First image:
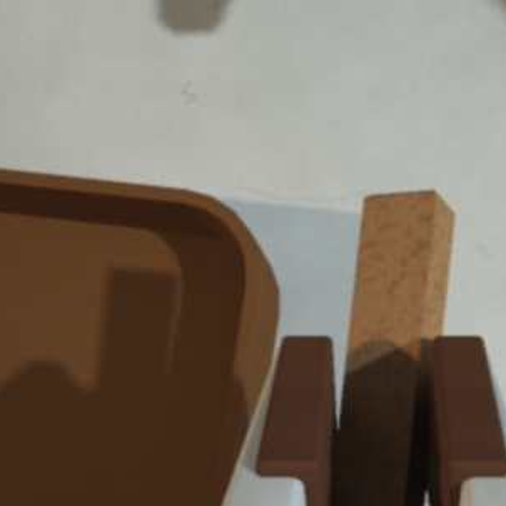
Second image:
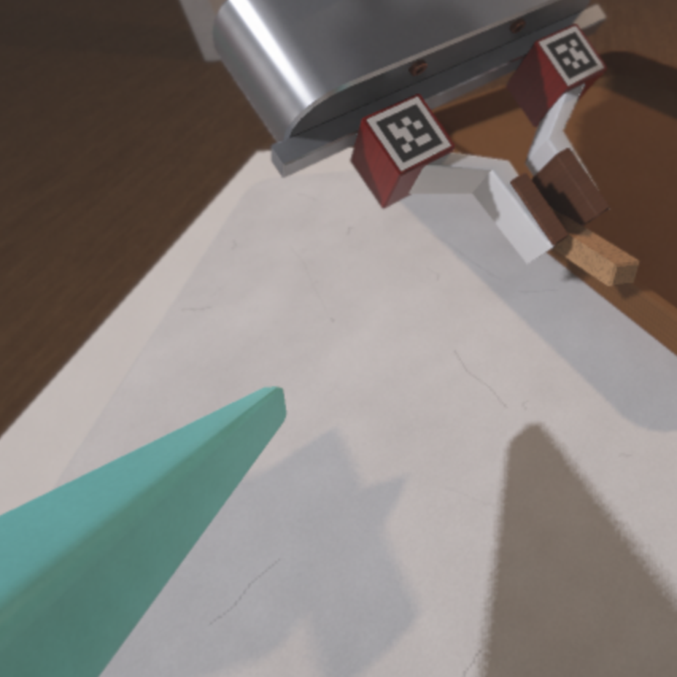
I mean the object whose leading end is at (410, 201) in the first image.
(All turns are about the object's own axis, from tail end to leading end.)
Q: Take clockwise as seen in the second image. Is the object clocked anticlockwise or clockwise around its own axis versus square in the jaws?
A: Clockwise

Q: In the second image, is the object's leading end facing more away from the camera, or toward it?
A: Toward

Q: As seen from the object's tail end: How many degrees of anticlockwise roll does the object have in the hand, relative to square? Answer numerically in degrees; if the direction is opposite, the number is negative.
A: +25.0

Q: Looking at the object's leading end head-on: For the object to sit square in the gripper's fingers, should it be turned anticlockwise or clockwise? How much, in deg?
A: Anticlockwise, 25.0 degrees

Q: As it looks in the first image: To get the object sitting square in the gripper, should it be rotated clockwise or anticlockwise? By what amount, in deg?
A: Clockwise, 25.0 degrees
